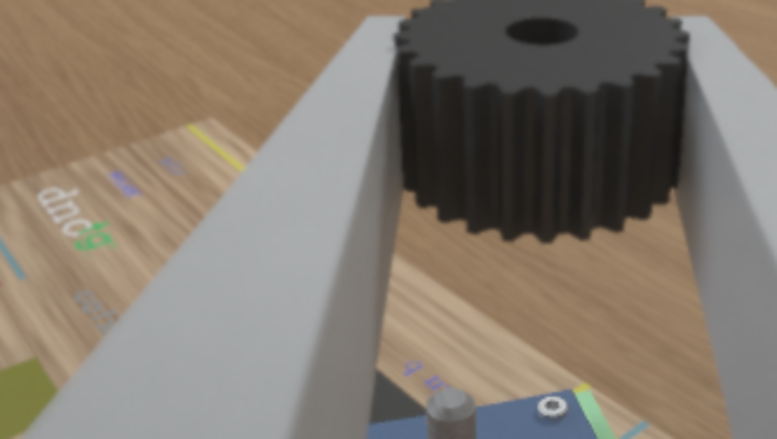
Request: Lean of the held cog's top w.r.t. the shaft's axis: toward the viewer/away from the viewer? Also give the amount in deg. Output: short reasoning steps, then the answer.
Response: If it were straight, the held cog would be seen about 60° from end-on
It's seen about 61° from end-on
Its top leans 61 - 60 = 1° away from the viewer, so its leading end points toward the viewer
So: Away, 1 degree
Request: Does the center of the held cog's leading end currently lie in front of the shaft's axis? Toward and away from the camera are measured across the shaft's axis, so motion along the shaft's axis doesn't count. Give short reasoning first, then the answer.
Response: Leading end at [540, 167], shaft at [450, 397]
Gap along the axis ≈ 32.4 mm
Pushed straight on, it lands at [536, 374]
Its miss has a component of 22.4 px away from the viewer
Scale that way ≈ 4.94 px/mm
Offset = 22.4 / 4.94 = 4.5 mm
So: No
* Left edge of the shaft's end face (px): [434, 397]
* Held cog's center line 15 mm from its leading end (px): [541, 50]
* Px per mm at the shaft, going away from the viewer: 5.1
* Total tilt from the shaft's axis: 0 degrees
